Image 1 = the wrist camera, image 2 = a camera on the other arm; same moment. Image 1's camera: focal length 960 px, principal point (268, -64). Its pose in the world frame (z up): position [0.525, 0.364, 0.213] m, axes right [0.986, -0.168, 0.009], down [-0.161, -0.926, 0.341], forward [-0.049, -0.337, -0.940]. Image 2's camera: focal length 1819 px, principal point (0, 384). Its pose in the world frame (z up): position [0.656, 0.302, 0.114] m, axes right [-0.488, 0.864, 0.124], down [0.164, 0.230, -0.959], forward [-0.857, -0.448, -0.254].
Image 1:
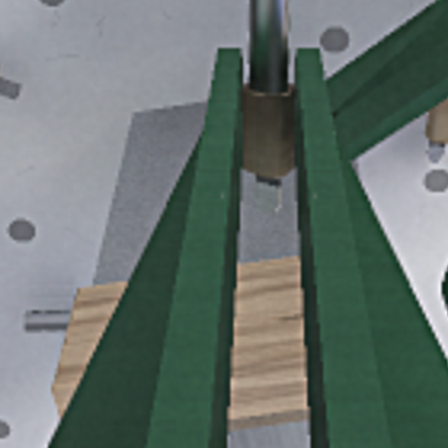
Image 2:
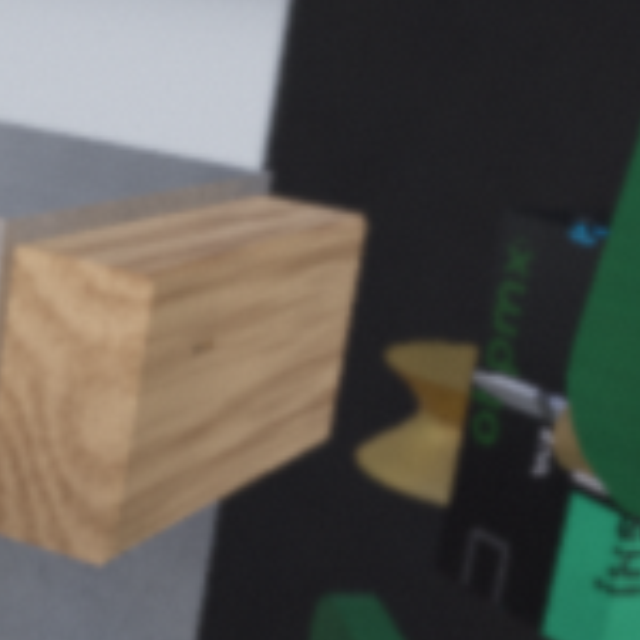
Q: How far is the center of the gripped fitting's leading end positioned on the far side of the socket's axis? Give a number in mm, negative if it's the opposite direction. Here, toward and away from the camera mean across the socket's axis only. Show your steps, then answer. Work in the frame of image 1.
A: Image 1: tip at (268, 215), socket at (291, 318)
Image 2: tip at (476, 378), socket at (203, 347)
Let g be the gap along the axis, d the offset away from image 1's camera, and s the offset to the right in image 1
s ≈ -0.3 mm
In image 1 it looks 16.0 mm out along the axis: 0.75 g + 0.66 d = 16.0
In image 2 it looks -2.7 mm across the axis (down is positive): 0.94 d + 0.34 s = -2.7
Solving: g = 23.8 mm, d = -2.8 mm
So: -2.8
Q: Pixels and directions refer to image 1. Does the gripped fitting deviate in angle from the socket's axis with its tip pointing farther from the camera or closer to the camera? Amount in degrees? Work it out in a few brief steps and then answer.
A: If it were straight, the gripped fitting would be seen about 54° from end-on
It's seen about 60° from end-on
Its back end leans 60 - 54 = 6° farther from the camera, so its tip points closer to the camera
So: 6 degrees closer
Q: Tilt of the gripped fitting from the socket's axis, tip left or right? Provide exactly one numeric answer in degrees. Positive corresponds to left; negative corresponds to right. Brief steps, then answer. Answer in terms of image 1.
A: Tip at (268, 215)
30 mm back along its center line: (268, 41)
If it were straight, that would be at (235, 52)
The difference has a component of 34.8 px right
At about 6.49 px/mm, that's 34.8 / 6.49 = 5.4 mm
Its back end leans asin(5.4 / 30) = 10° that way, so its tip points left
So: 10
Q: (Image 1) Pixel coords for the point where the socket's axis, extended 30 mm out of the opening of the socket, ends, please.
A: (261, 173)
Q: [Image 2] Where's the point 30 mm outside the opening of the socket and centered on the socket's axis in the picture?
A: (546, 430)
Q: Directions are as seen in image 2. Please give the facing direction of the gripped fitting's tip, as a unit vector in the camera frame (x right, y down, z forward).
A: [-0.75, -0.36, 0.56]
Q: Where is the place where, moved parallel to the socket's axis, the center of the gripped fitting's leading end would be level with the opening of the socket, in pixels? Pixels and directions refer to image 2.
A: (207, 316)
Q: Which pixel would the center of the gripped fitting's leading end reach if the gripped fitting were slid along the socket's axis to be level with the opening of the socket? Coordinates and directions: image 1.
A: (291, 330)
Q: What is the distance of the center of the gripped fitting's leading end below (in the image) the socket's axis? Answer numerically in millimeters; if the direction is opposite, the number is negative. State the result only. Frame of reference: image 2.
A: -2.7
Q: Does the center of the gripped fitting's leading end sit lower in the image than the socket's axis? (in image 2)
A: No
